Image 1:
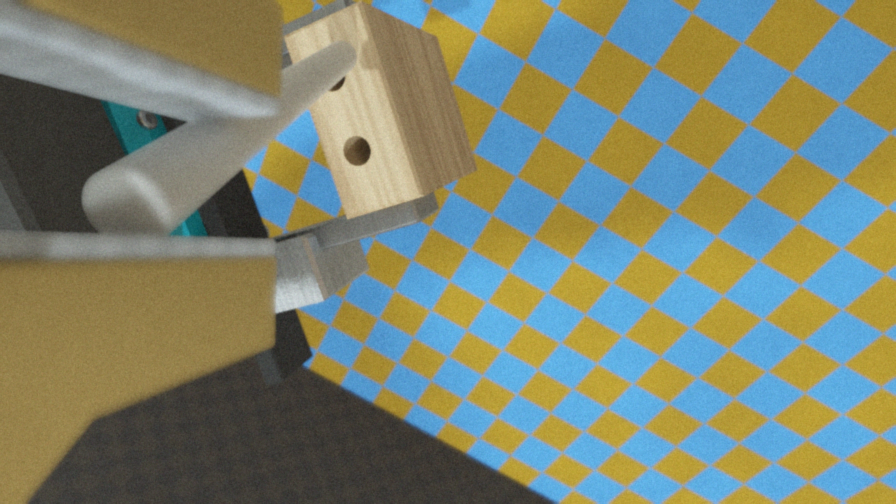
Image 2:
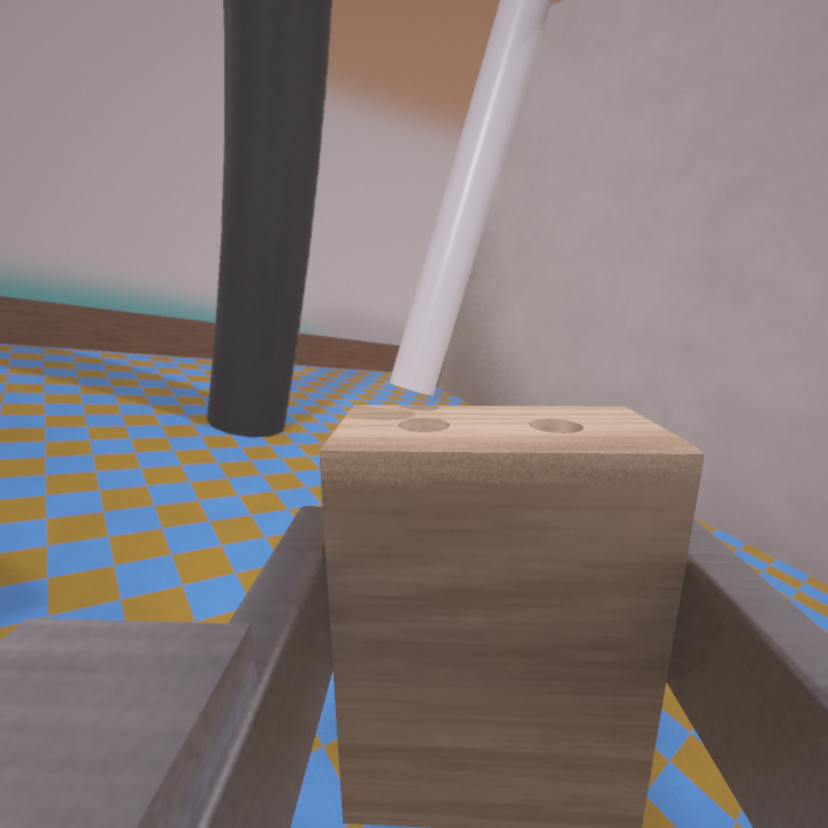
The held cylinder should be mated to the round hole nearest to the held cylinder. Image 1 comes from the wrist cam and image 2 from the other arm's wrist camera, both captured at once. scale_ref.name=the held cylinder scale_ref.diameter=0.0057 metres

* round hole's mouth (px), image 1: (331, 75)
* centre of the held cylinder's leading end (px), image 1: (341, 56)
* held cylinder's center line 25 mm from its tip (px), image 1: (307, 80)
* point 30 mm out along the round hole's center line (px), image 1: (235, 62)
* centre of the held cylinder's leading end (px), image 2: (411, 388)
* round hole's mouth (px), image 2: (424, 424)
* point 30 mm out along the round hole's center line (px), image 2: (423, 133)
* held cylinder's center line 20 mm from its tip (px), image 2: (458, 229)
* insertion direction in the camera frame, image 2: [0.01, 0.97, 0.25]
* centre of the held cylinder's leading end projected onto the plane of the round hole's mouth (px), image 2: (411, 414)
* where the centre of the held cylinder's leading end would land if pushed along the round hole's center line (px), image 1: (349, 58)
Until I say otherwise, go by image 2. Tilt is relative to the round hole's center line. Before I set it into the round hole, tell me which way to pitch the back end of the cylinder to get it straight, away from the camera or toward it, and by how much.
Toward the camera by 8°
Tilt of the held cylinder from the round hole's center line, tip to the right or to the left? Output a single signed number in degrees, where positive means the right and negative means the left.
-17
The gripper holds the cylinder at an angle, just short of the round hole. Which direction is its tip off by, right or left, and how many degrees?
Left, 17 degrees
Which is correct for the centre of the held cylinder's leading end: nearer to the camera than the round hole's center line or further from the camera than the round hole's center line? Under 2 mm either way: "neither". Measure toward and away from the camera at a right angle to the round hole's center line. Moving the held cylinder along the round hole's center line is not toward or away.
further
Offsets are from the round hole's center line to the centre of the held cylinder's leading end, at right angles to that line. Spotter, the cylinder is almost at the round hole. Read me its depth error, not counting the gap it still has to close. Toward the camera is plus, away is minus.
-4.8 mm
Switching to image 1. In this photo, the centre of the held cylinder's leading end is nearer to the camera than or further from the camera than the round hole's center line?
nearer
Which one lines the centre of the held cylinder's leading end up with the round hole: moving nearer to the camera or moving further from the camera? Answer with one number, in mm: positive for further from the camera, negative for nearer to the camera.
3.3
